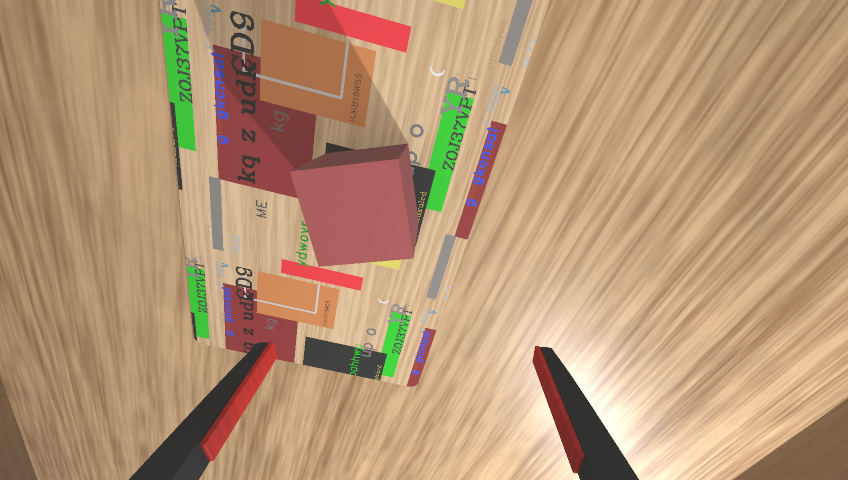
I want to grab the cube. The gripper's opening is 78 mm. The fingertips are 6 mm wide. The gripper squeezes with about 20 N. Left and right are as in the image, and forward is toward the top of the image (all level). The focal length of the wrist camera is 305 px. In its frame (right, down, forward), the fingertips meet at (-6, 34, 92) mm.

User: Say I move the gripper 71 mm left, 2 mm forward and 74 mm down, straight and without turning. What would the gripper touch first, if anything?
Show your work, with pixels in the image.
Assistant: Path of the gripper's tip: (402, 350) to (283, 237)
Height above the table: 142 mm to 67 mm
Nothing is in the way.
Answer: Nothing

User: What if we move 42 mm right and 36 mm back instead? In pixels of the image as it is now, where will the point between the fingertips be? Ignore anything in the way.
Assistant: (525, 432)

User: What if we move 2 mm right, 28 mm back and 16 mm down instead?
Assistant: (414, 374)

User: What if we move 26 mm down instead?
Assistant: (409, 298)

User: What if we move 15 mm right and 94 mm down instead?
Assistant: (443, 229)

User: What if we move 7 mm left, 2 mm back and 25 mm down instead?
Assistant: (390, 304)

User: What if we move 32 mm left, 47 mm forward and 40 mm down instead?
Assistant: (321, 165)

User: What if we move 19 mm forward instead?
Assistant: (400, 300)
